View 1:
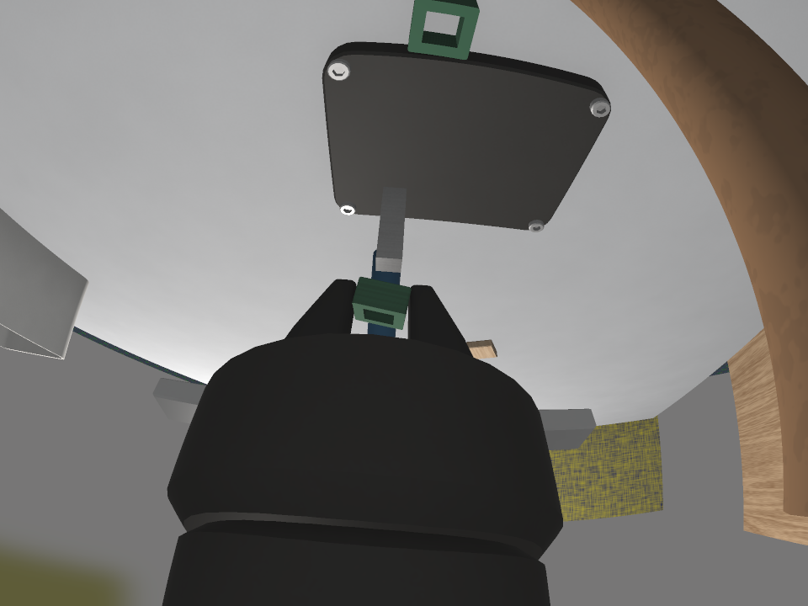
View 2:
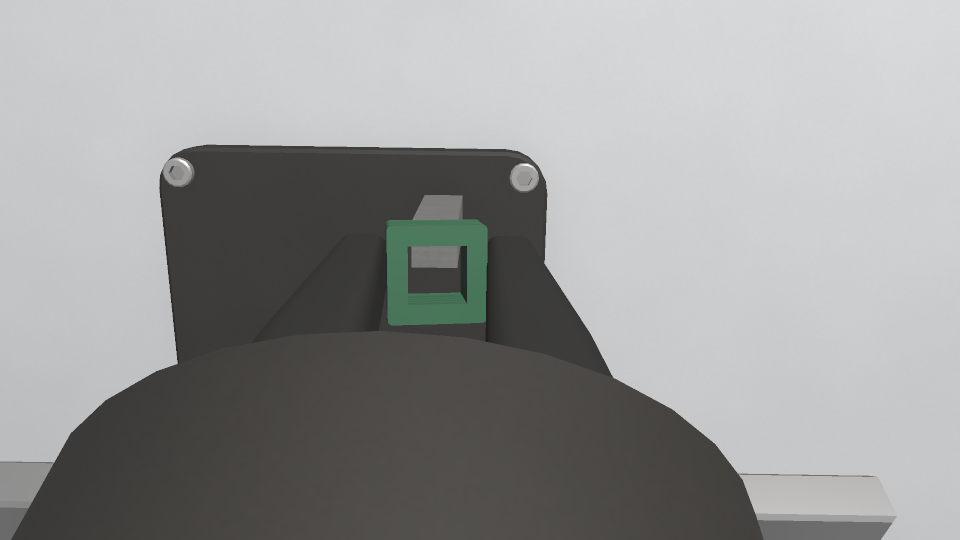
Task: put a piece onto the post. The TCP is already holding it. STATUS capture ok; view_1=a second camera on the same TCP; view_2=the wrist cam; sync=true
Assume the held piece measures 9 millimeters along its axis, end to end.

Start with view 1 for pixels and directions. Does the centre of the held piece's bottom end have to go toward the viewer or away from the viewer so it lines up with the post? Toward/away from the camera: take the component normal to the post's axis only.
away
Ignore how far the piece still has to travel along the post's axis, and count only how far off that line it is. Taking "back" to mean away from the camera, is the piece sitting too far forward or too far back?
too far forward
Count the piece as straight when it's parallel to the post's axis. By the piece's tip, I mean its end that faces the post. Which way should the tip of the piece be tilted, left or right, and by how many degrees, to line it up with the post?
Left, 9 degrees
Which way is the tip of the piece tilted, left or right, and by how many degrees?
Right, 9 degrees
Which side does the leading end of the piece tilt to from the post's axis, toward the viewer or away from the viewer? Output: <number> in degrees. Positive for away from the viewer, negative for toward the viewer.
-5
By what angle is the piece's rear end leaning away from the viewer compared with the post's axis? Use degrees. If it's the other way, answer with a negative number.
5
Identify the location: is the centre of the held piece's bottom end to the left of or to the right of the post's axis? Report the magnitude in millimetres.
0.5 mm left
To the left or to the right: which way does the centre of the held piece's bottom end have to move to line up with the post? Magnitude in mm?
0.5 mm right
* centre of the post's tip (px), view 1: (388, 265)
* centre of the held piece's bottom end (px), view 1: (385, 291)
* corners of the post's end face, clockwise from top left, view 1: (375, 257), (402, 259), (400, 272), (375, 270)
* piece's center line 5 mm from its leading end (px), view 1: (381, 306)
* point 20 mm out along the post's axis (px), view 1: (384, 320)
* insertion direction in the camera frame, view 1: [0.05, -0.90, 0.44]
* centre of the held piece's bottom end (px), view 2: (433, 266)
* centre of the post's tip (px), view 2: (434, 245)
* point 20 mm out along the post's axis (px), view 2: (425, 274)
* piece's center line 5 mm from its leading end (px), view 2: (435, 271)
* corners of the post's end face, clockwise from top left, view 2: (411, 222), (457, 223), (457, 268), (411, 267)
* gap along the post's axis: 10.6 mm
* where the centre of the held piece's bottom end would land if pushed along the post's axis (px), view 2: (437, 251)
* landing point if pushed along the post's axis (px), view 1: (387, 263)
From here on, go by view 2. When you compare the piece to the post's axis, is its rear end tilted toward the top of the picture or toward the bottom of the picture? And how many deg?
5° up
